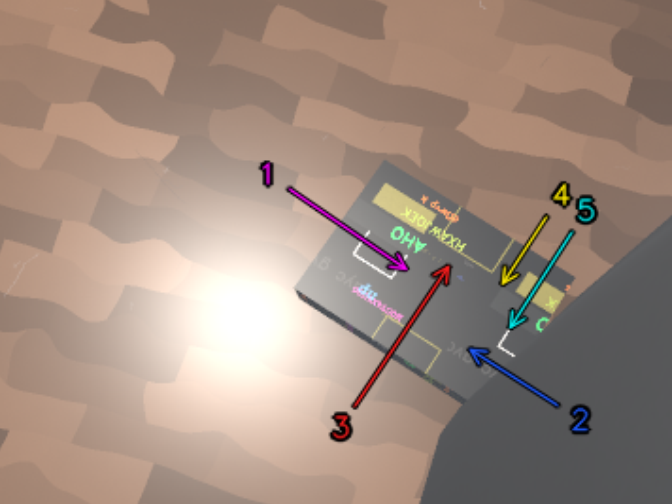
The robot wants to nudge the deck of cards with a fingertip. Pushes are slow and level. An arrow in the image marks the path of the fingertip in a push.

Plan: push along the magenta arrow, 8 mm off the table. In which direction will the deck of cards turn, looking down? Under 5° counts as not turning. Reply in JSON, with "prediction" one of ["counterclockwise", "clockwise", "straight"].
{"prediction": "straight"}
